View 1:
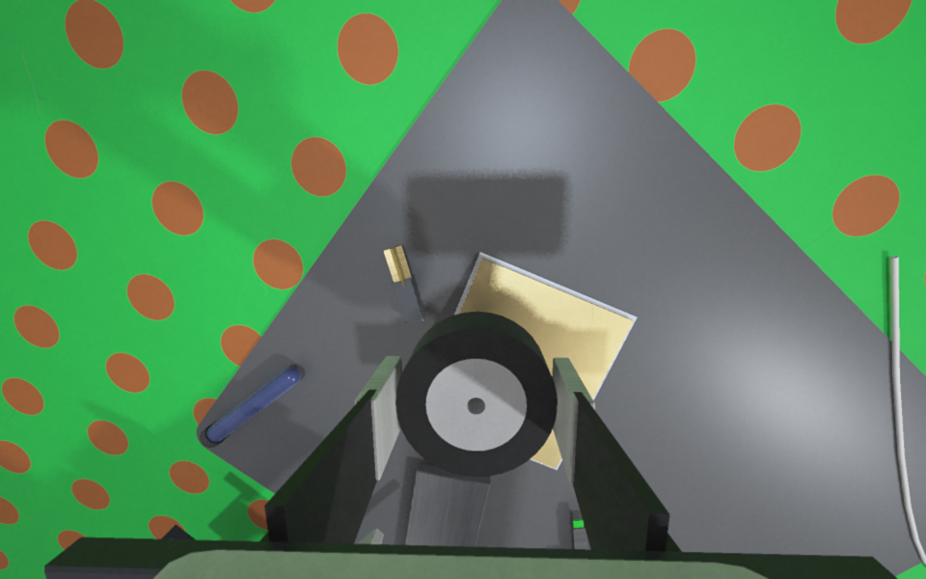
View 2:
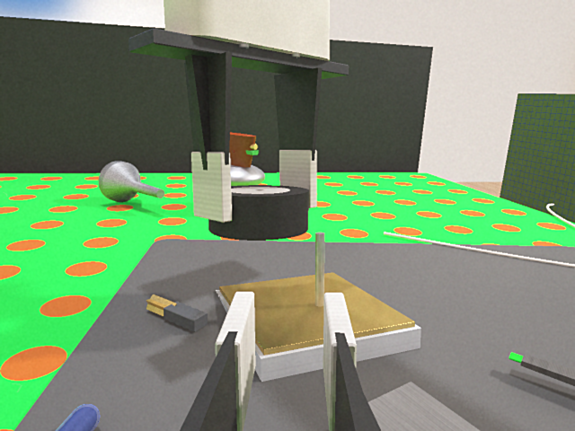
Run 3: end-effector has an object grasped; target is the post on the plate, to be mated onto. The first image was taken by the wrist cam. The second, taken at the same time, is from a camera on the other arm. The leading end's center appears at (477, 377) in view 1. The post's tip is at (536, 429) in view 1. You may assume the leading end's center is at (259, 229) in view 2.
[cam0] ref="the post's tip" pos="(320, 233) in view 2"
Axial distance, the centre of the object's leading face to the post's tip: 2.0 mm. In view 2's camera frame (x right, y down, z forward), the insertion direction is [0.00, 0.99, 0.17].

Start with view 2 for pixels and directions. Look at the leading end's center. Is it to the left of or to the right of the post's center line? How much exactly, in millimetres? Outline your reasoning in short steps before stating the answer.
Leading end at (259, 229), post at (320, 233)
Gap along the axis ≈ 2.0 mm
Pushed straight on, it lands at (259, 233)
Its miss has a component of 61.1 px to the left
Scale that way ≈ 1.83 px/mm
Offset = 61.1 / 1.83 = 33.4 mm
Answer: 33.4 mm left
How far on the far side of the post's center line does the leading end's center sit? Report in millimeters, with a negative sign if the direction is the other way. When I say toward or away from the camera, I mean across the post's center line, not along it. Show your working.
View 2: leading end at (259, 229), post at (320, 233)
View 1: leading end at (477, 377), post at (536, 429)
Let g be the gap along the axis, d the offset away from view 2's camera, and s the offset to the right in view 2
s ≈ -33.4 mm
In view 2 it looks 1.5 mm out along the axis: 0.98 g + 0.21 d + 0.02 s = 1.5
In view 1 it looks -17.7 mm across the axis (right is positive): 0.85 d + 0.53 s = -17.7
Solving: g = 2.2 mm, d = 0.0 mm
Answer: 0.0
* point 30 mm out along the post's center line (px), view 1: (548, 481)
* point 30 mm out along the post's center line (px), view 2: (320, 178)
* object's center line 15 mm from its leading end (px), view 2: (258, 202)
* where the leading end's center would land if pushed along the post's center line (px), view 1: (477, 375)
